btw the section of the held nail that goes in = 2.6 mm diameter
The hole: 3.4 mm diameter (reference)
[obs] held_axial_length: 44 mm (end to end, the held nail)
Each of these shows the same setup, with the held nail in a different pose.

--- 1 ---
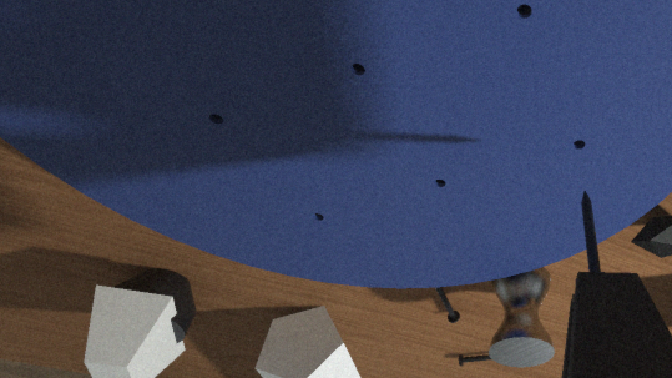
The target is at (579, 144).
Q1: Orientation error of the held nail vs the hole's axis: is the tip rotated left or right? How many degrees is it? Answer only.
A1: 0.0 degrees
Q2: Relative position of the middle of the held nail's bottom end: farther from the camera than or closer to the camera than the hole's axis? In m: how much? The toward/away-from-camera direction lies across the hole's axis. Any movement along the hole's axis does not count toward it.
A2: 0.0000 m
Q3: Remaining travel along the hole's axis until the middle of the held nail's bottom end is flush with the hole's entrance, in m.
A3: 0.0173 m

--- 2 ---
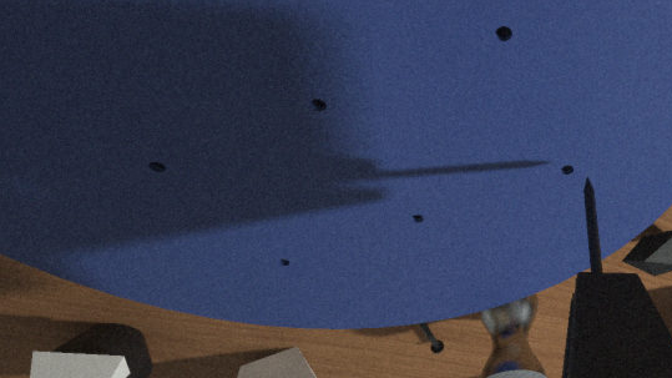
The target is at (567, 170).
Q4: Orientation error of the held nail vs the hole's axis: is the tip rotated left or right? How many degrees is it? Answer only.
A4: 6.4 degrees right
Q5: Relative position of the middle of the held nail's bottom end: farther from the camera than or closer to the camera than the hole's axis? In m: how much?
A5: 0.0017 m closer
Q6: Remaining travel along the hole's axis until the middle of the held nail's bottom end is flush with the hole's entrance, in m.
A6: 0.0055 m

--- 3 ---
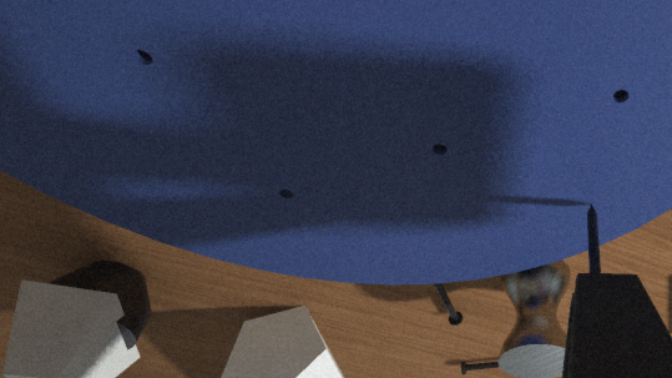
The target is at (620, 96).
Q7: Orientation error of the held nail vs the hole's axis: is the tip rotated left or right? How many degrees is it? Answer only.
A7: 2.4 degrees right
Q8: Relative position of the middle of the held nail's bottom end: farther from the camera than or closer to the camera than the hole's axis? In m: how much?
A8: 0.0331 m farther
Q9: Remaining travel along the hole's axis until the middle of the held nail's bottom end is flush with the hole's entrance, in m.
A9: 0.0002 m

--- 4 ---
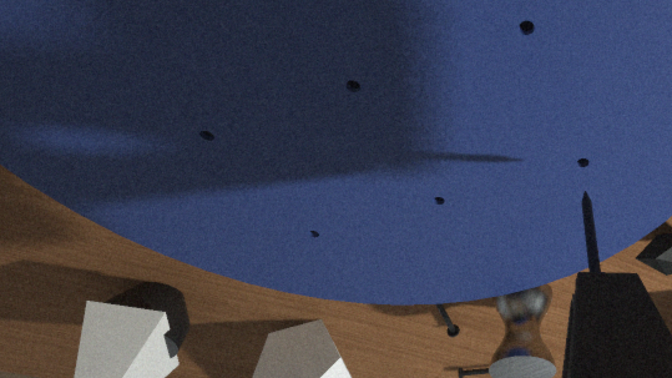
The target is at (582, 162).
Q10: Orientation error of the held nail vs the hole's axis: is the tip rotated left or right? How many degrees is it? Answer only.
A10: 0.2 degrees left
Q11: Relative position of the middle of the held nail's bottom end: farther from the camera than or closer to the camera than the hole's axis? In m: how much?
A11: 0.0001 m closer
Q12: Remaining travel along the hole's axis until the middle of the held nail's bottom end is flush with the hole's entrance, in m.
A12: 0.0102 m

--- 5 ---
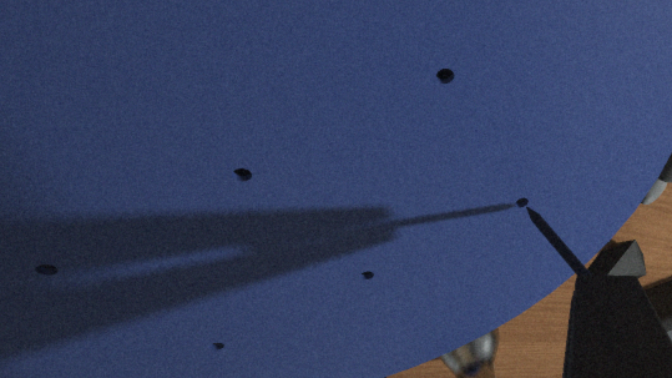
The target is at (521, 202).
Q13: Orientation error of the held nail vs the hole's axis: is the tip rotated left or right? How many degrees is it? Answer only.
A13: 16.2 degrees left
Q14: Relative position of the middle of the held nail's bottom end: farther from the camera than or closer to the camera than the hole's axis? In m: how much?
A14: 0.0008 m farther
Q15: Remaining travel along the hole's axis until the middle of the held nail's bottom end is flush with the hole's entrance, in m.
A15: 0.0012 m

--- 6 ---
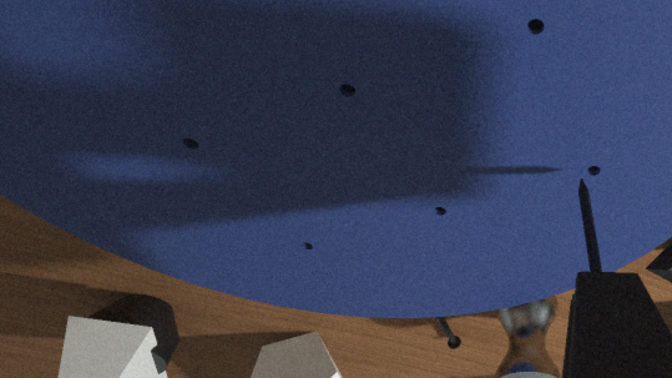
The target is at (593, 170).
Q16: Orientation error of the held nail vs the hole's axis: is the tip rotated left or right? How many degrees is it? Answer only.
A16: 1.6 degrees left
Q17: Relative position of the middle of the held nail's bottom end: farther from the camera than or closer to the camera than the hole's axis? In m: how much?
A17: 0.0008 m closer
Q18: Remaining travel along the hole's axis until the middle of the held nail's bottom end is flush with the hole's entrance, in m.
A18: 0.0029 m

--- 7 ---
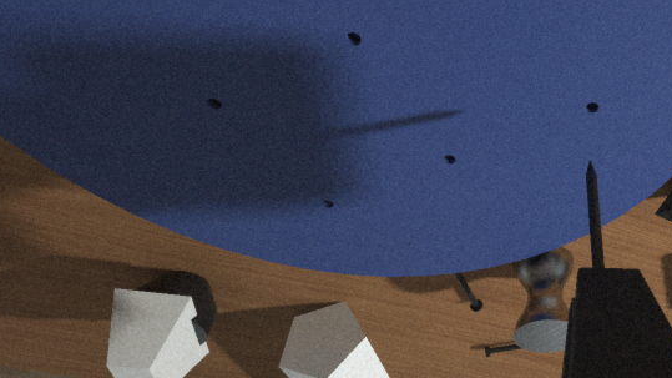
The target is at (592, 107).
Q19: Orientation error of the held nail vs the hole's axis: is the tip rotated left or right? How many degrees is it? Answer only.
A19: 4.5 degrees right
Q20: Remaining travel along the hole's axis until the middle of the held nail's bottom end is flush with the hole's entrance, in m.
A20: 0.0194 m

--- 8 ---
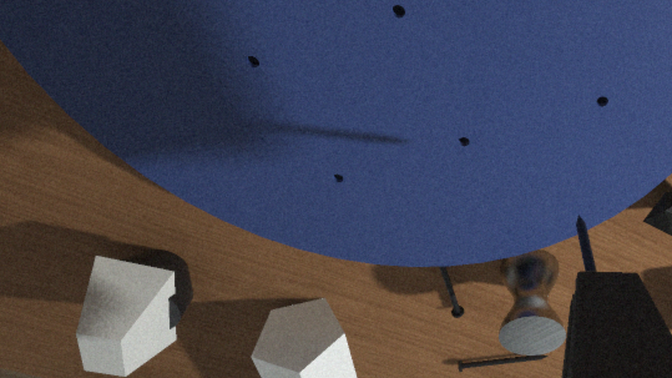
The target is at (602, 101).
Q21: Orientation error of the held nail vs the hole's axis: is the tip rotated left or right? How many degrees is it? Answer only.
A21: 2.7 degrees left
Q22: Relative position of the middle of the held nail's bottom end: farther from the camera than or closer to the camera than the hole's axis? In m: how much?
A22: 0.0144 m farther
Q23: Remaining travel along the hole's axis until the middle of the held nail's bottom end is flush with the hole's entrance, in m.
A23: 0.0291 m
